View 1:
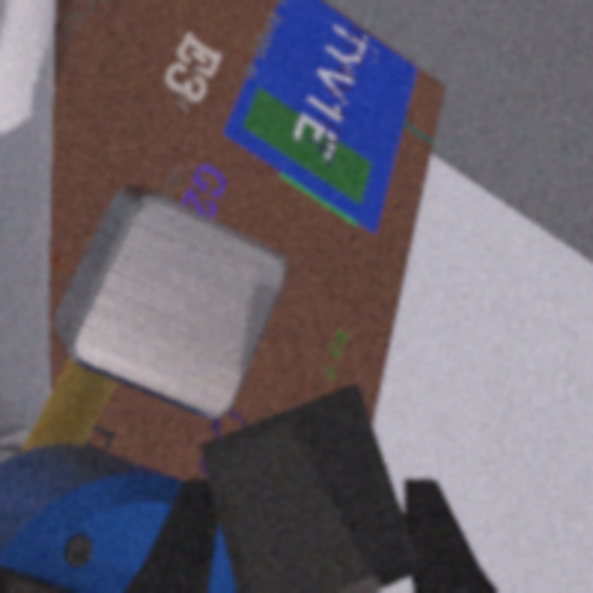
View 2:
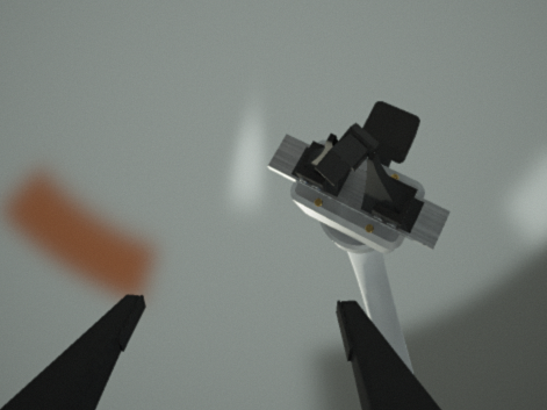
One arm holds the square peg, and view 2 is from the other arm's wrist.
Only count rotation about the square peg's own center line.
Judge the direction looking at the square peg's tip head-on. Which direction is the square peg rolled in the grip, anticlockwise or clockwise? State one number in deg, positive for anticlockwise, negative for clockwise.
-20
